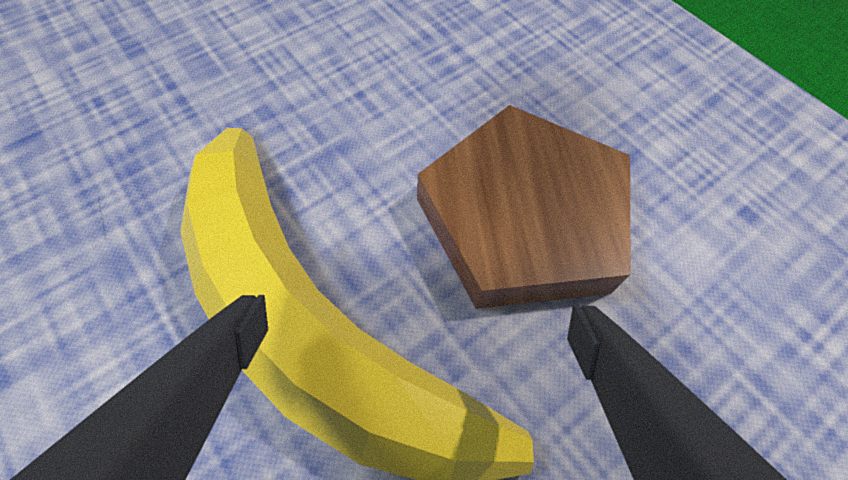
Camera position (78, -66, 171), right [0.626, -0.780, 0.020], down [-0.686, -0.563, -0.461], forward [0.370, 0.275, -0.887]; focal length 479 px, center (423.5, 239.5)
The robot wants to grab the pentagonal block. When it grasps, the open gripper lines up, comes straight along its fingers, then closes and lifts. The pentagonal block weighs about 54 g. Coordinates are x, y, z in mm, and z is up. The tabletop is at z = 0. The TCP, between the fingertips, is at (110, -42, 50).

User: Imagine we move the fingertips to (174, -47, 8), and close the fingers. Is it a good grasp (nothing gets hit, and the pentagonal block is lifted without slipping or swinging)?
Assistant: Yes

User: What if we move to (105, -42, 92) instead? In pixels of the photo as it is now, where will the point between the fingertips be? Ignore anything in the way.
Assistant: (403, 265)

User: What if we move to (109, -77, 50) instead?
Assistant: (529, 411)

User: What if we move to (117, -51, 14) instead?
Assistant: (451, 354)

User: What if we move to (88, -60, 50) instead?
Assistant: (418, 435)

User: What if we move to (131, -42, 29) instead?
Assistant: (459, 288)

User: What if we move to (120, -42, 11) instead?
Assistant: (436, 331)

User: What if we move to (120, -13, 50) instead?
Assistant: (361, 228)

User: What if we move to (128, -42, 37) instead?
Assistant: (454, 287)
